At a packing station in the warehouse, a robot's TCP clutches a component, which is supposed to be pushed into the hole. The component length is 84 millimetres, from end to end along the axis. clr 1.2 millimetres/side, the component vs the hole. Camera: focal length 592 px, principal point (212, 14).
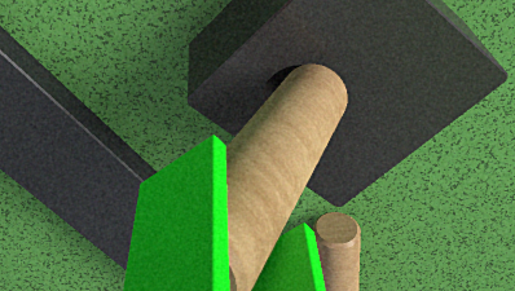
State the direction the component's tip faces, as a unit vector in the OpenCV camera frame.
[0.40, -0.24, 0.89]

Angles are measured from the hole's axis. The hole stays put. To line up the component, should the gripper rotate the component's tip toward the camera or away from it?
Rotate the tip 19° toward the camera.

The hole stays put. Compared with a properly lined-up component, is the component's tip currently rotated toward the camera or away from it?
The tip is rotated 19° away from the camera.

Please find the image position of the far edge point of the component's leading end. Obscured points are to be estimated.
(319, 119)

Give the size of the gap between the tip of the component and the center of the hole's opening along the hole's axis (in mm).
4.8

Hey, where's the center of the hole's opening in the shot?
(297, 94)

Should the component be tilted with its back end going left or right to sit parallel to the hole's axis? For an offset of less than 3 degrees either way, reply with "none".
Right

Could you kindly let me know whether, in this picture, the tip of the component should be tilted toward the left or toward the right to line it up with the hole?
The tip should be tilted toward the left.

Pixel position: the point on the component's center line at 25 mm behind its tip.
(291, 128)

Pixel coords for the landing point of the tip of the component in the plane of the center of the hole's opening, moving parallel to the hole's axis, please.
(313, 84)

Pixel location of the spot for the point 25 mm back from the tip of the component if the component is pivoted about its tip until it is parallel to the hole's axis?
(333, 151)

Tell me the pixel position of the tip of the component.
(315, 93)

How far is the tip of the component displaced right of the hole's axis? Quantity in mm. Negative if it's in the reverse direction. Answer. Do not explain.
5.2

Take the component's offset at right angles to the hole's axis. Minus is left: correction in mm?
-5.2 mm

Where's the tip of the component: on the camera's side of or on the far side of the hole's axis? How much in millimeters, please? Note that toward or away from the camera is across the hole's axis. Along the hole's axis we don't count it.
2.4 mm to the camera's side

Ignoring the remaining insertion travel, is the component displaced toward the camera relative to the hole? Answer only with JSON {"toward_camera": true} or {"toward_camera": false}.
{"toward_camera": true}
